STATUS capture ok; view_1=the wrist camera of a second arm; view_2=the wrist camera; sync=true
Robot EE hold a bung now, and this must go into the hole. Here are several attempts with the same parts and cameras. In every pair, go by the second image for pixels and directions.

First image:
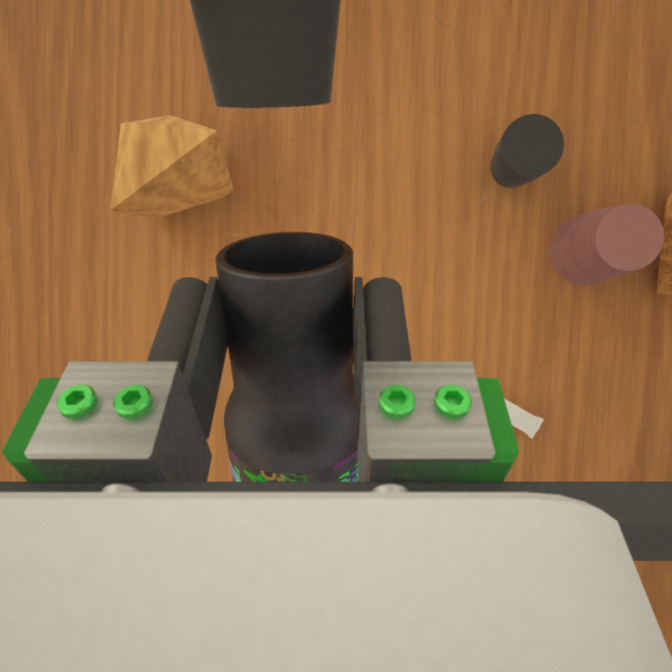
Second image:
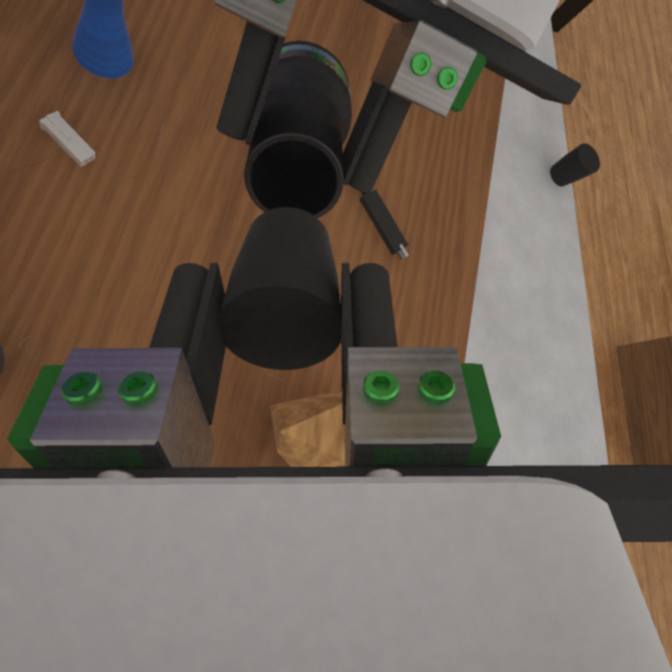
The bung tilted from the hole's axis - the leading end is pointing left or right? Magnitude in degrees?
0.0°

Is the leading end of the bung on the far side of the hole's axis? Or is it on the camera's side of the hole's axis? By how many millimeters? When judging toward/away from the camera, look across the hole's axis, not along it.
0.0 mm

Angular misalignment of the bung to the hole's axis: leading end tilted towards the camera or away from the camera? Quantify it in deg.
0.0°

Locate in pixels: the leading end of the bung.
(288,242)

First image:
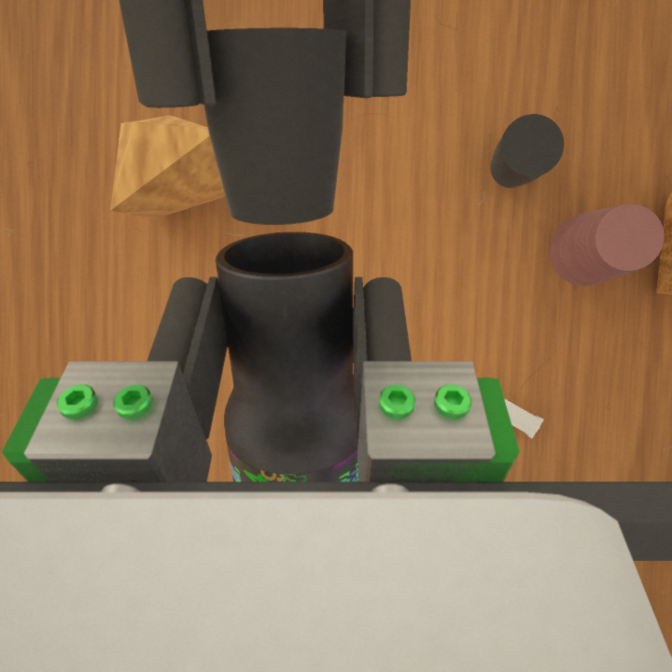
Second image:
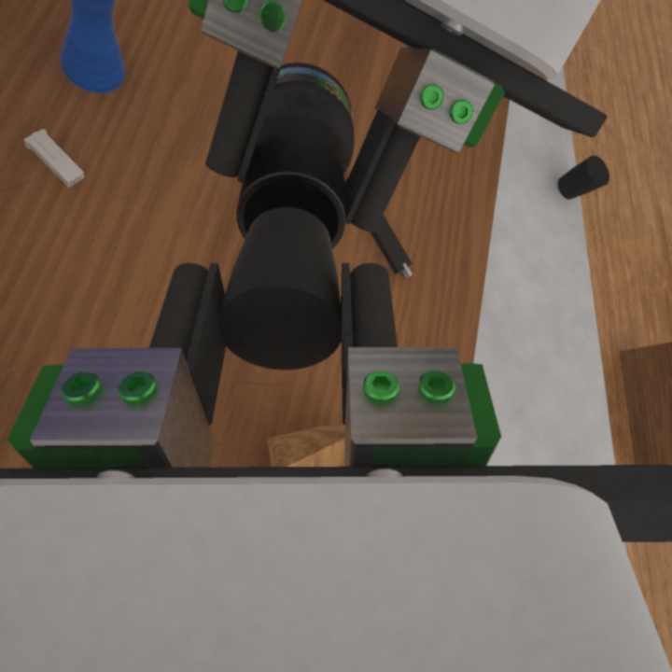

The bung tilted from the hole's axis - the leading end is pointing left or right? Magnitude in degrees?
right, 0.2°

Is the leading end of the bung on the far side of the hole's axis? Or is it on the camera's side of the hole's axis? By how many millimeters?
camera's side, 0.1 mm

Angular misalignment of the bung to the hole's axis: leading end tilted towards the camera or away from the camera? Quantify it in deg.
0.0°

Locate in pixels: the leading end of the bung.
(289,242)

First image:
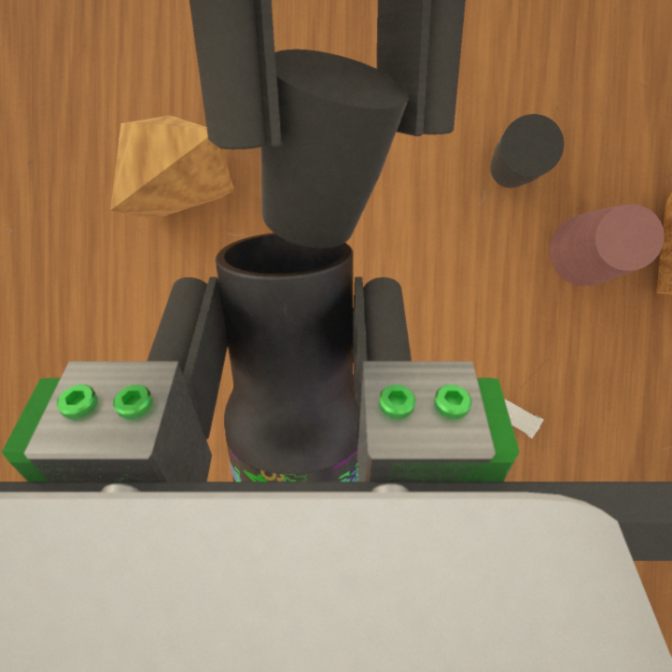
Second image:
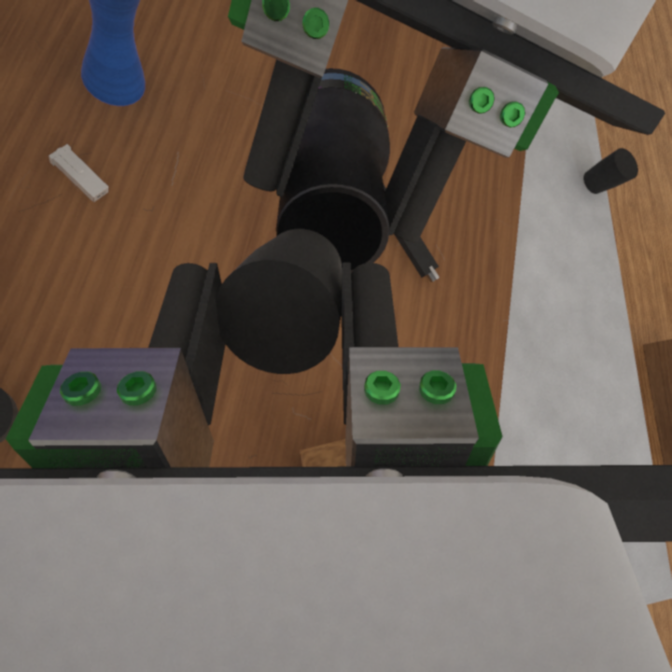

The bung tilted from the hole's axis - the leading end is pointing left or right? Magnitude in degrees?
right, 8.1°

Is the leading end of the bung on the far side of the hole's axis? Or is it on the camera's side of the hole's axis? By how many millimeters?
far side, 7.5 mm

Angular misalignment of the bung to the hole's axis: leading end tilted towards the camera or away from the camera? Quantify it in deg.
away, 19.5°

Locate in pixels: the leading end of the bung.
(302,268)

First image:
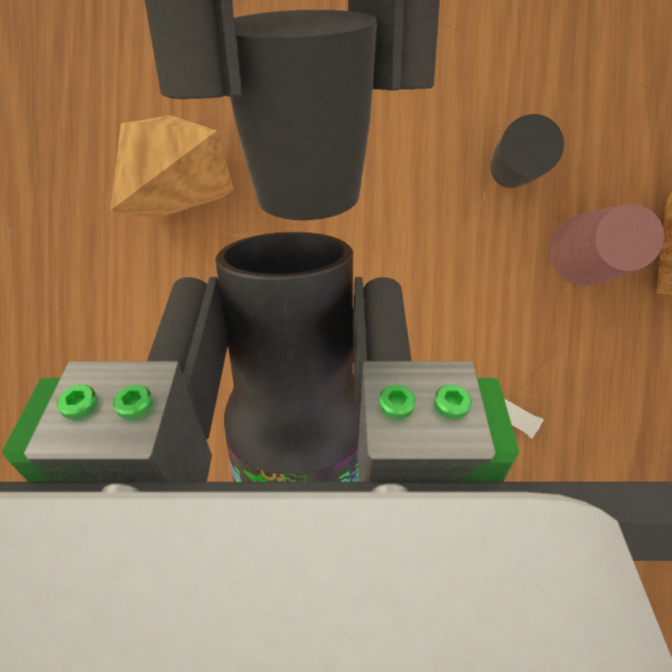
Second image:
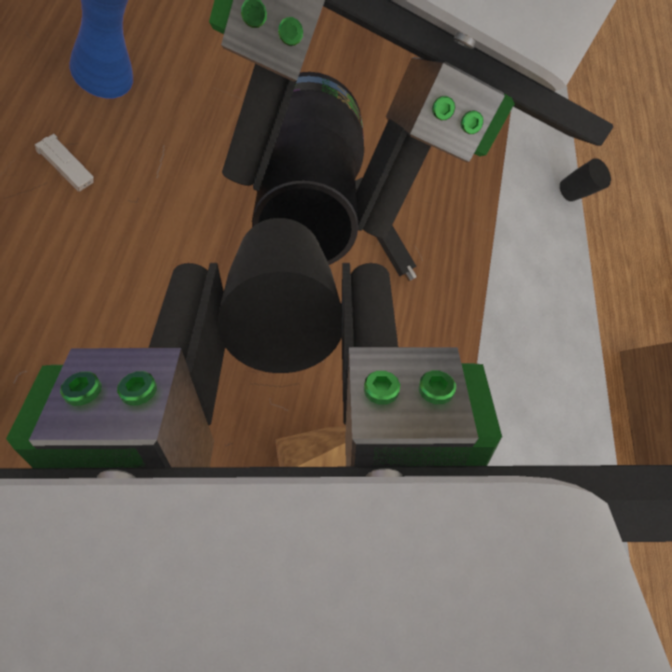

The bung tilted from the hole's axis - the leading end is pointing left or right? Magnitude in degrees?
left, 4.0°

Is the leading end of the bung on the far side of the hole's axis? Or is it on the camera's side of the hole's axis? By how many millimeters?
far side, 1.1 mm

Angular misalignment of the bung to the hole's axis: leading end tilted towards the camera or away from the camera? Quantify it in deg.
away, 11.2°

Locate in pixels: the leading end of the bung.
(280,256)

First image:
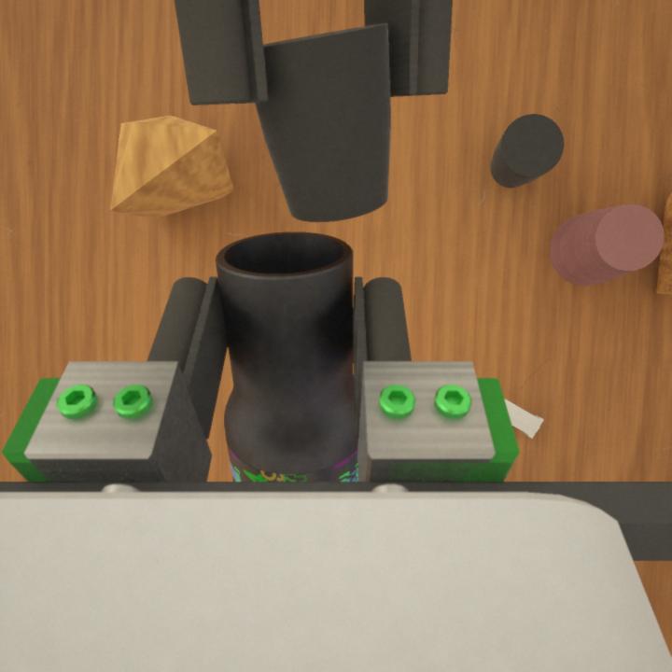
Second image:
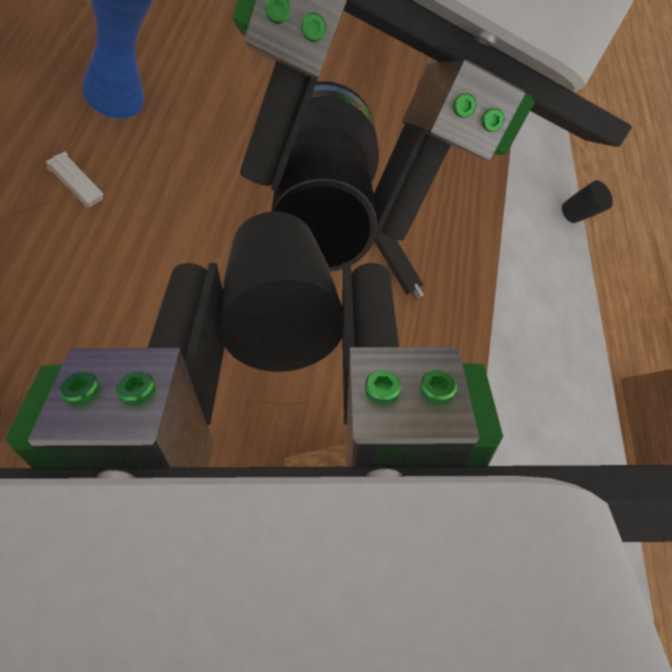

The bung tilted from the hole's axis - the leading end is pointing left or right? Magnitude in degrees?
left, 8.3°

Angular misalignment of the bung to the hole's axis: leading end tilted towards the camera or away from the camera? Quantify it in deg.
away, 1.4°

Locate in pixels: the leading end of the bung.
(273,248)

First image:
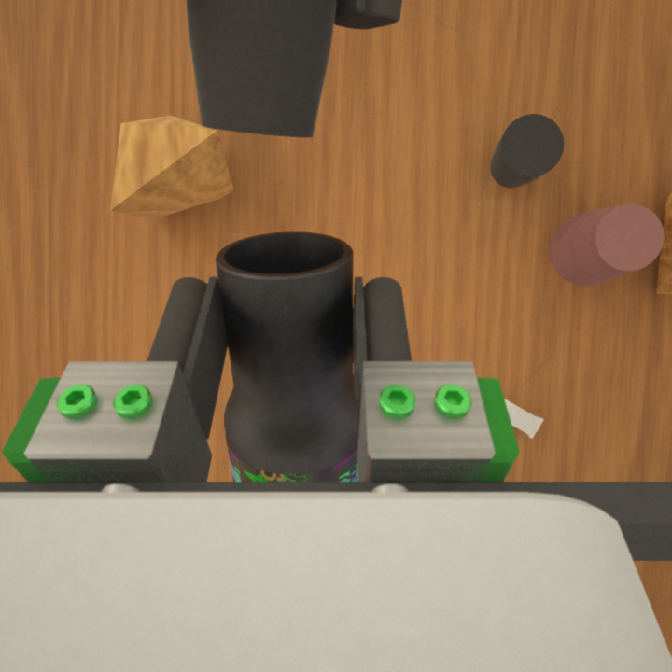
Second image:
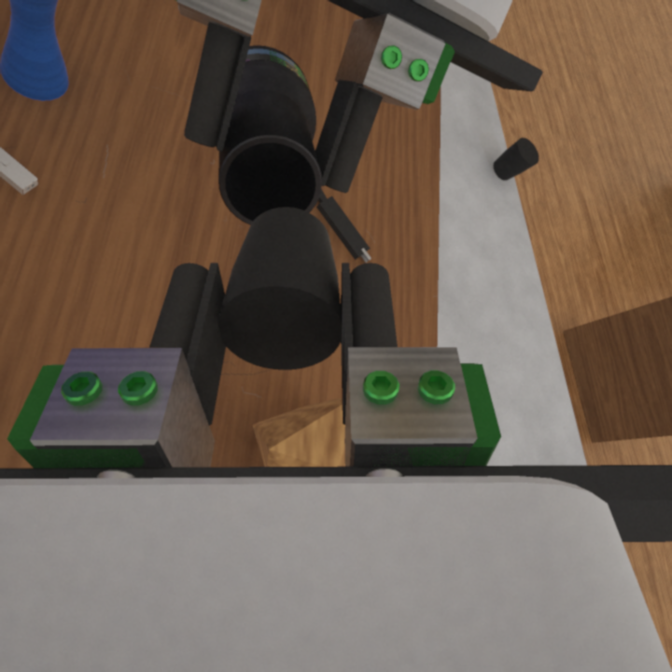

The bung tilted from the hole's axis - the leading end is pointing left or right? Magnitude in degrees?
right, 8.2°

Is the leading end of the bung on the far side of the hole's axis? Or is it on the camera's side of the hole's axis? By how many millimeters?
far side, 2.5 mm

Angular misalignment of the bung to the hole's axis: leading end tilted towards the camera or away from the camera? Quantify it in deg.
towards, 1.2°

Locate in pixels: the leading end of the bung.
(288,242)
